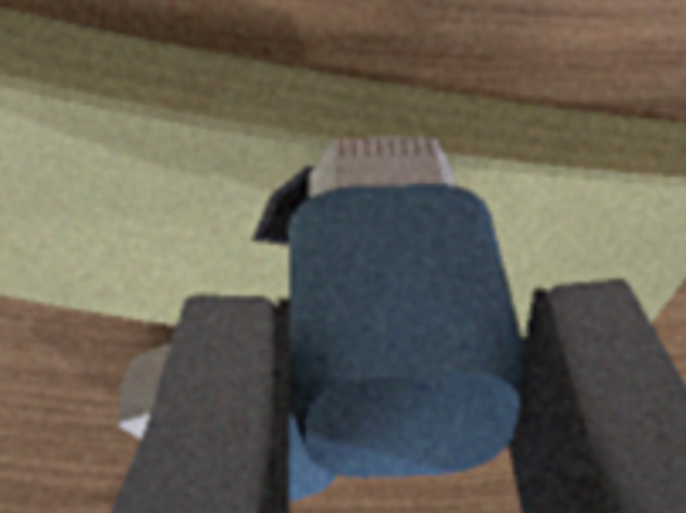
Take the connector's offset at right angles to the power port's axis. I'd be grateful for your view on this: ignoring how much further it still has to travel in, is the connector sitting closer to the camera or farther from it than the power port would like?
closer

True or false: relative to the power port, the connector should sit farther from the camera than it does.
True

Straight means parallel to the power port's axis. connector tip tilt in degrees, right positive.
3

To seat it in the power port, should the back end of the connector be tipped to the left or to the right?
right

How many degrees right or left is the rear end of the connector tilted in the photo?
3° left.

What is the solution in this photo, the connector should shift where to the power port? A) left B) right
A

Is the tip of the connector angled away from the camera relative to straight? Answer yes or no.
yes

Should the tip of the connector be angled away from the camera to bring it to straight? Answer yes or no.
no

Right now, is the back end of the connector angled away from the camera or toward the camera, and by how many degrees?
Toward the camera, 8 degrees

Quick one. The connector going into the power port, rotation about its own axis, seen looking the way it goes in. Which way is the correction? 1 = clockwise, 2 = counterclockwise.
1
